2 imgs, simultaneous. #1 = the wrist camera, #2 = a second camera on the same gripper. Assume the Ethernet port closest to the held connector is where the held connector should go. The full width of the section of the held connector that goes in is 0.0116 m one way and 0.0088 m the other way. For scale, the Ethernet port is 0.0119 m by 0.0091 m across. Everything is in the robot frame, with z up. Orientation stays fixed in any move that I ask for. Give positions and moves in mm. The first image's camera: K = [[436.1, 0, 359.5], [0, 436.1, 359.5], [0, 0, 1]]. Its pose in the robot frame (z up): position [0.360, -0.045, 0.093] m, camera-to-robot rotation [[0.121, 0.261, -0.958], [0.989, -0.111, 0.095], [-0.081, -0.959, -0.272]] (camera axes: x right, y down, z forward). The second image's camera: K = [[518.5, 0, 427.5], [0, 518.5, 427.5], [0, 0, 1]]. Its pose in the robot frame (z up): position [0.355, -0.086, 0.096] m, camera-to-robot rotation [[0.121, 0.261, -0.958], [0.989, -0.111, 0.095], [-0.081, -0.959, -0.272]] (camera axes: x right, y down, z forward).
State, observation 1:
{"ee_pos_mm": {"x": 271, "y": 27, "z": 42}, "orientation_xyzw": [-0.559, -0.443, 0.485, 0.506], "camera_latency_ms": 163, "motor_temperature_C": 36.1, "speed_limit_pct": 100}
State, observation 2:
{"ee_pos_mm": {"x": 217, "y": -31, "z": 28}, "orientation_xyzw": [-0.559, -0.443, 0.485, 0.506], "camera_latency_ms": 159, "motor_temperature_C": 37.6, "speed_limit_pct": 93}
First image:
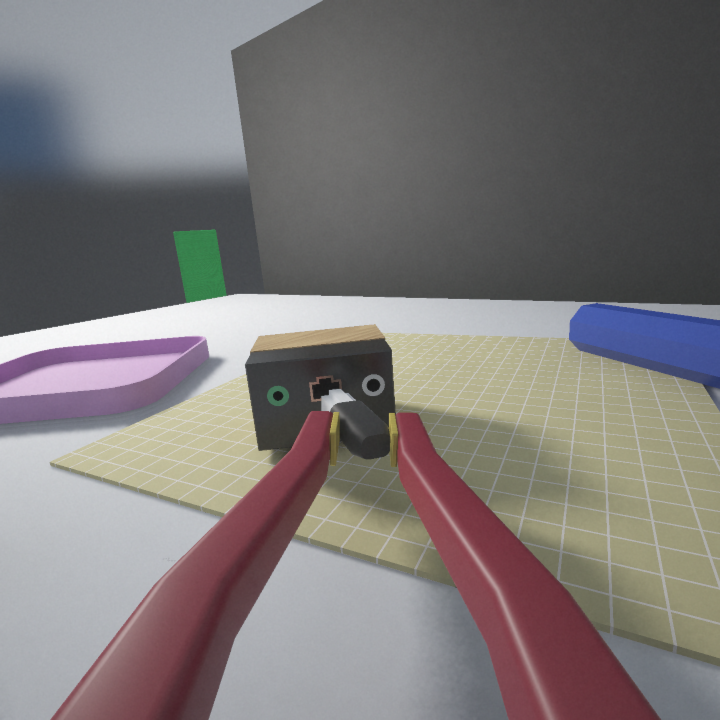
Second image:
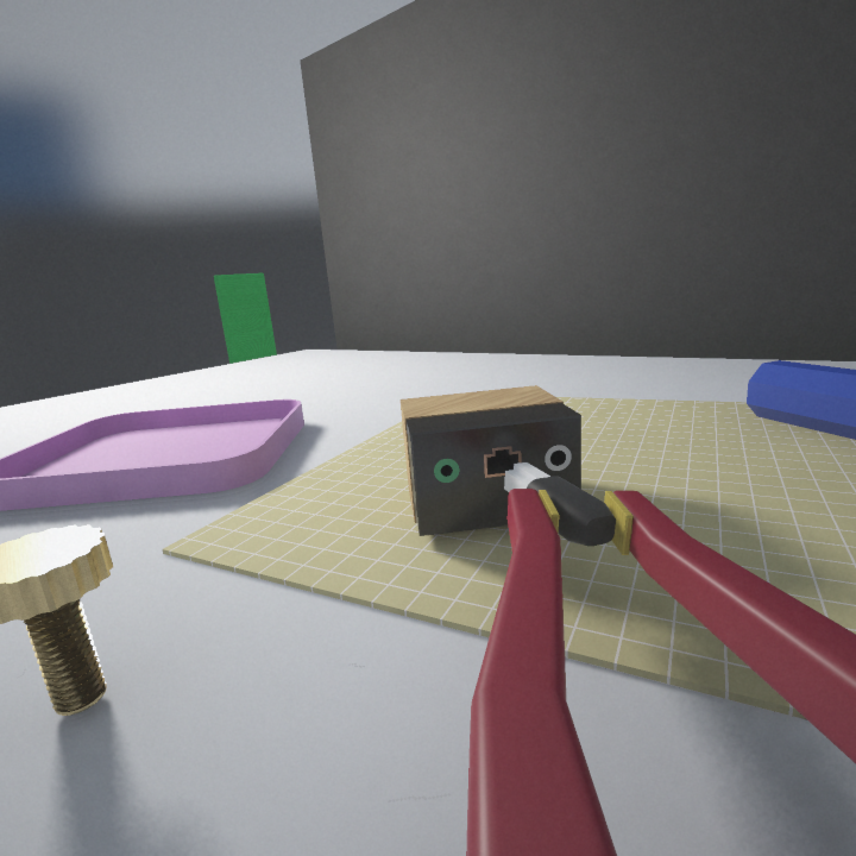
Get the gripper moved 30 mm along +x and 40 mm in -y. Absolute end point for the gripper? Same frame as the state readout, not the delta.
{"x": 247, "y": -71, "z": 28}

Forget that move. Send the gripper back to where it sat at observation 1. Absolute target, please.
{"x": 271, "y": 27, "z": 42}
